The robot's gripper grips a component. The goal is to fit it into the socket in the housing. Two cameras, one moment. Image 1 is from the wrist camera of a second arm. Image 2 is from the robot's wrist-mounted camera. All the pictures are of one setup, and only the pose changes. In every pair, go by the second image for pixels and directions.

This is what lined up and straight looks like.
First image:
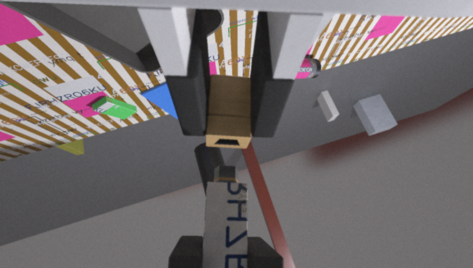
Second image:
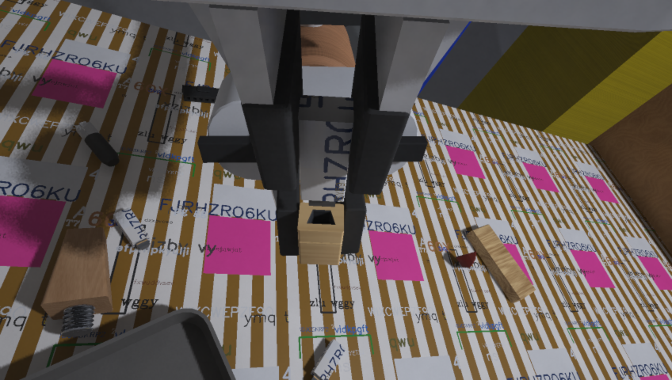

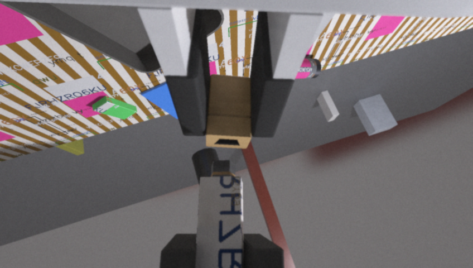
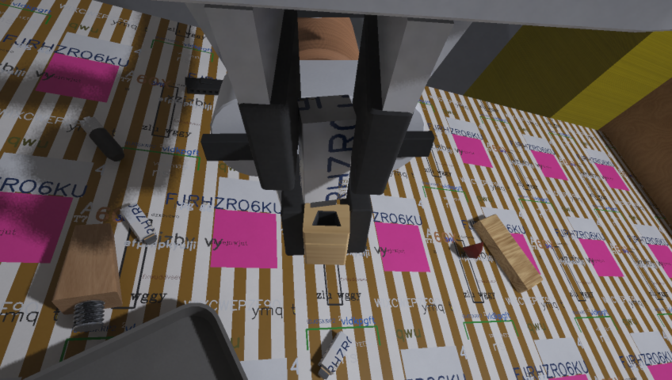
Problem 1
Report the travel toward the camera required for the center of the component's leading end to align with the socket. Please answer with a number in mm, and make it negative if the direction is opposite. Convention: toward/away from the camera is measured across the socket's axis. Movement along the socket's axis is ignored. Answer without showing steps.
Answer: 1.5
